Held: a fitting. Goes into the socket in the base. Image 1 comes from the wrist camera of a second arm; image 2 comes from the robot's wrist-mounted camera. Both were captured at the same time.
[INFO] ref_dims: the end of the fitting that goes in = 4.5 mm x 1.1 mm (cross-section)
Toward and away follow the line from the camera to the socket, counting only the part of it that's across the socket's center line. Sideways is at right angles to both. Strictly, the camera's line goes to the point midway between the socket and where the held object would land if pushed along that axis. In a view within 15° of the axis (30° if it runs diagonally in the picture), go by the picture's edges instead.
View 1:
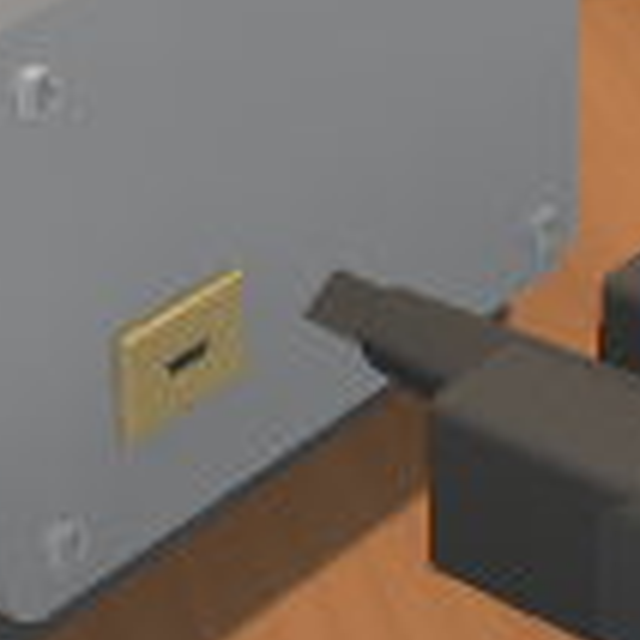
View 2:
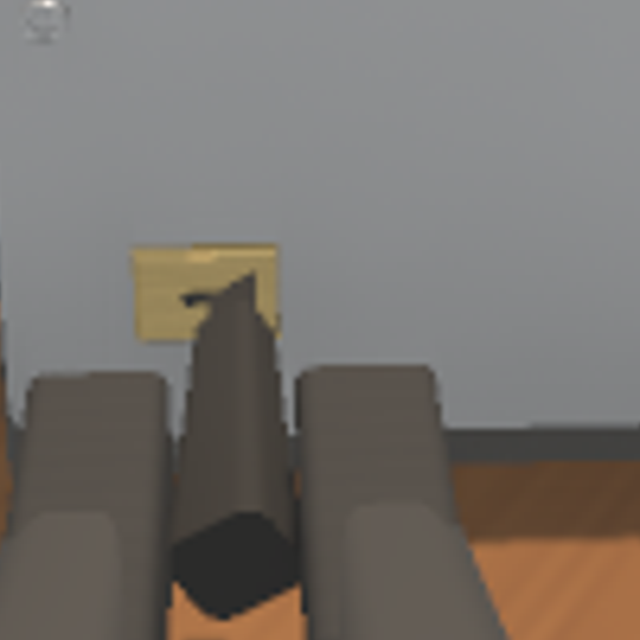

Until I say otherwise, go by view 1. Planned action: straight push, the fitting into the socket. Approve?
Not yet. Tilt the fitting's tail end 2 degrees up in the image, pivoting on its tip. Twist it 31 degrees clockwise, as seen from its tail end. Move the fitting 8 mm down in the image and 3 mm away from the camera. Then guide it straight in.
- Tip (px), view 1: (320, 295)
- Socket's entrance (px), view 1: (187, 357)
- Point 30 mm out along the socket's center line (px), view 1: (513, 506)
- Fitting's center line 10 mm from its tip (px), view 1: (430, 347)
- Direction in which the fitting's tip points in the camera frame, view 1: [-0.78, -0.30, 0.55]
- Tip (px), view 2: (235, 287)
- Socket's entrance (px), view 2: (206, 298)
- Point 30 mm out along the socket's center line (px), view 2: (201, 531)
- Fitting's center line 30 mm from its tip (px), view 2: (234, 555)
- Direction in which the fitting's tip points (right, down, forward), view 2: [-0.01, -0.38, 0.93]
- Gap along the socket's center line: 11 mm
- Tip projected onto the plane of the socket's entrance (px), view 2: (235, 217)
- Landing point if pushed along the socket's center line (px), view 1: (209, 247)
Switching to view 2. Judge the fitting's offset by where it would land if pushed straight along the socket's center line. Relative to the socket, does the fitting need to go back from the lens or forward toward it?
Back from the lens, 8 mm.
